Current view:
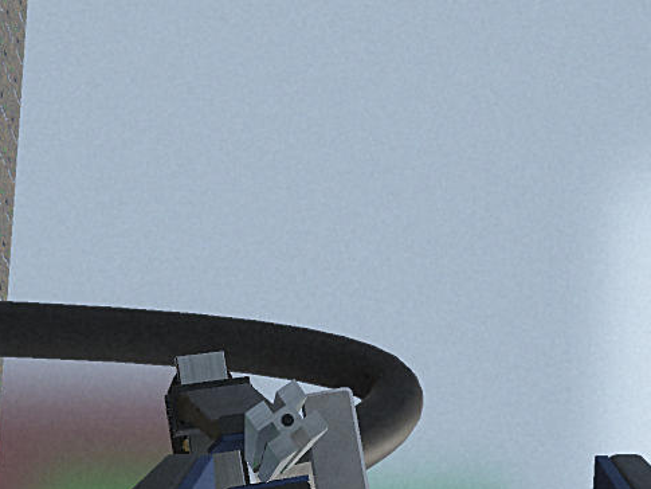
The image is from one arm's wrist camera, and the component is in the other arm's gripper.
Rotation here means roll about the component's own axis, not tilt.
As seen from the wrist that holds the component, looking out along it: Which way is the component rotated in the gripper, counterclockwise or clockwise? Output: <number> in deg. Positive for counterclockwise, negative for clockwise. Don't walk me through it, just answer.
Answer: -26
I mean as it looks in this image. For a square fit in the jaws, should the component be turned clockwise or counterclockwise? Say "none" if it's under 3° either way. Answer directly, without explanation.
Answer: clockwise
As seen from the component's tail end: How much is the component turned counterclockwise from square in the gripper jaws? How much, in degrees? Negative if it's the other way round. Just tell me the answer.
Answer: -26
